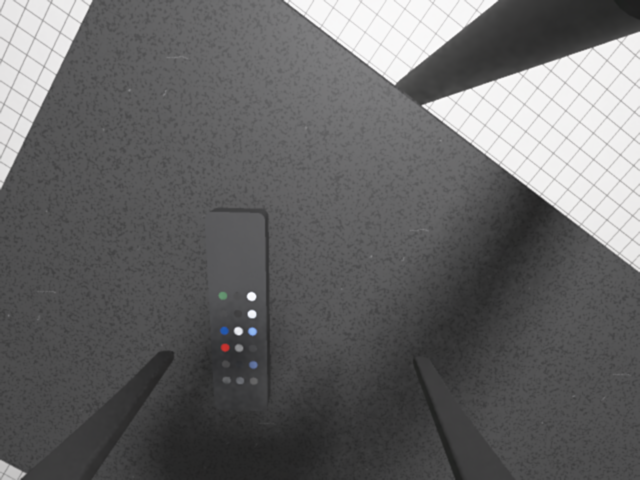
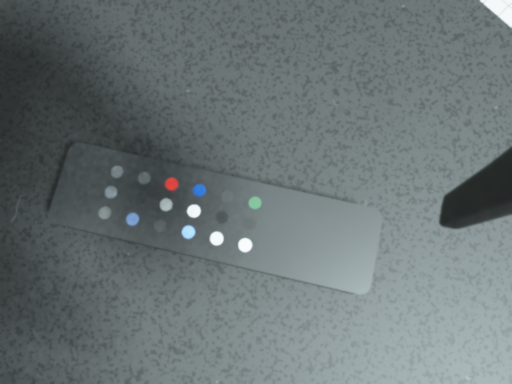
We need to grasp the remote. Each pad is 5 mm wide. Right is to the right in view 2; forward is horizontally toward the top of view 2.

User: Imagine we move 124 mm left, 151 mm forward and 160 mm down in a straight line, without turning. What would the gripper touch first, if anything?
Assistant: Nothing
